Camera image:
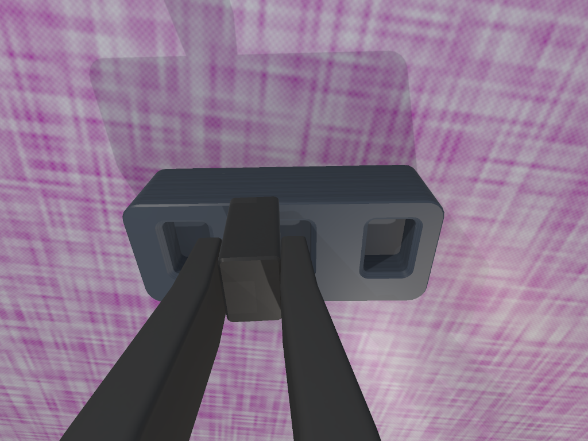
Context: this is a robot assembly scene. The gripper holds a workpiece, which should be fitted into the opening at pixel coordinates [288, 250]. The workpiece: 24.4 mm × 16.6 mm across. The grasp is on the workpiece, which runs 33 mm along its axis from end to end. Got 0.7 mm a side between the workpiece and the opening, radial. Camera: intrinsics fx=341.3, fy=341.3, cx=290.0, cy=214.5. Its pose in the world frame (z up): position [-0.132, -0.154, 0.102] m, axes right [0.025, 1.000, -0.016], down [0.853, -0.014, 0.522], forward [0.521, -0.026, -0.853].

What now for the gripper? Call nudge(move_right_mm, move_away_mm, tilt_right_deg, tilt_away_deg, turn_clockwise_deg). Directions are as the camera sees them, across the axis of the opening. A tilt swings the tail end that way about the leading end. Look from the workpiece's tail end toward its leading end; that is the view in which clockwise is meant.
nudge(12.7, 13.7, -4, -1, 0)

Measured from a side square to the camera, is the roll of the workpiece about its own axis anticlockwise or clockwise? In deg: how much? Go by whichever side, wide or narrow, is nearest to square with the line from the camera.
Anticlockwise, 7 degrees

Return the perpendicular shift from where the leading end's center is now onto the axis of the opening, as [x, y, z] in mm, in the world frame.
[15.3, 10.7, 0.0]

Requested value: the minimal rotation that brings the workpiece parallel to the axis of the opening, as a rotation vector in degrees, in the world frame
[3, -1, 0]

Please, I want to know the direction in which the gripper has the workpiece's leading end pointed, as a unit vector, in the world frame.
[-0.02, -0.06, -1.00]
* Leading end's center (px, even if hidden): x=256, y=226
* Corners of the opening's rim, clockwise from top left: x=263, y=223, x=311, y=223, x=311, y=275, x=267, y=276
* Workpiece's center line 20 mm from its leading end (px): x=254, y=262
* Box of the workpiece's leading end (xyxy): [231, 197, 279, 252]
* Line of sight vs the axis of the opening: 37 degrees
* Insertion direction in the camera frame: [0.02, -0.52, 0.85]
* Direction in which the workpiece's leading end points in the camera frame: [-0.05, -0.54, 0.84]
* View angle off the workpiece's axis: 34 degrees
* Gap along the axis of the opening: 5 mm
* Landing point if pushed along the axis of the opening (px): x=258, y=218
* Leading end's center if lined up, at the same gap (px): x=288, y=259
